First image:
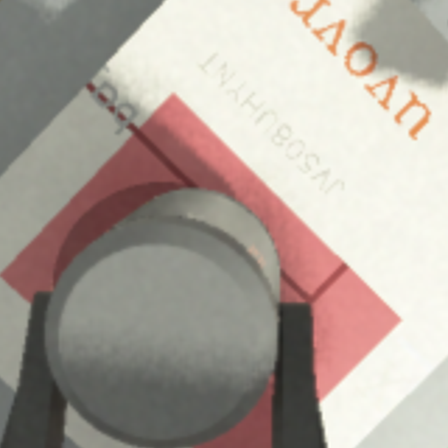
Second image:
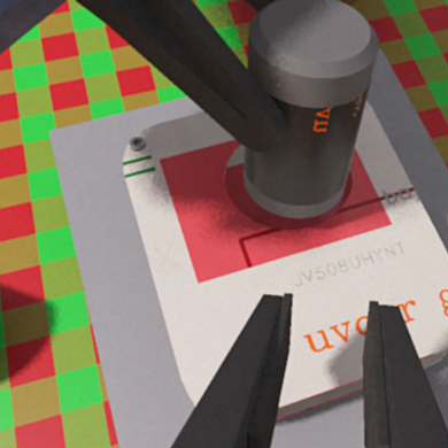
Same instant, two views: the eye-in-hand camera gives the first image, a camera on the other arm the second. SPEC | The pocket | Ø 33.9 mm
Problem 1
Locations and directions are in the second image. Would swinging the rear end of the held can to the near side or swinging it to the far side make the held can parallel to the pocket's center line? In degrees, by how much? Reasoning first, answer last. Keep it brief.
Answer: Leading end at [293, 184]
30 mm back along its center line: [307, 87]
If it were straight, that would be at [296, 101]
The difference has a component of 16.2 px to the far side
At about 3.68 px/mm, that's 16.2 / 3.68 = 4.4 mm
Its rear end leans asin(4.4 / 30) = 8° that way, so its leading end points to the near side
So: Near side, 8 deg
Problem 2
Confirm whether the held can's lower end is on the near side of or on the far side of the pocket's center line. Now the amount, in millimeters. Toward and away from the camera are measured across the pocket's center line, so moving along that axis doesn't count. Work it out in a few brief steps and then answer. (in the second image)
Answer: Leading end at [293, 184], pocket at [288, 174]
Gap along the axis ≈ 4.2 mm
Pushed straight in, it lands at [293, 193]
Its miss has a component of 19.3 px to the near side
Scale that way ≈ 3.2 px/mm
Offset = 19.3 / 3.2 = 6.0 mm
So: Near side, 6.0 mm
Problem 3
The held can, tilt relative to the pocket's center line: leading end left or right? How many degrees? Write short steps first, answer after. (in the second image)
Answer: Leading end at [293, 184]
30 mm back along its center line: [307, 87]
If it were straight, that would be at [296, 101]
The difference has a component of 10.5 px right
At about 4.78 px/mm, that's 10.5 / 4.78 = 2.2 mm
Its rear end leans asin(2.2 / 30) = 4° that way, so its leading end points left
So: Left, 4 deg
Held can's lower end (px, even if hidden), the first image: [196, 272]
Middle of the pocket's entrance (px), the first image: [162, 291]
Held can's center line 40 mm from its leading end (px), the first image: [162, 334]
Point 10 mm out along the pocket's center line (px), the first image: [165, 305]
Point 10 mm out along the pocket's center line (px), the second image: [289, 150]
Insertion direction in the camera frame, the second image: [-0.03, 0.43, 0.90]
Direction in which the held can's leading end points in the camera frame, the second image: [-0.11, 0.56, 0.82]
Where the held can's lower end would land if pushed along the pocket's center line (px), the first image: [194, 267]
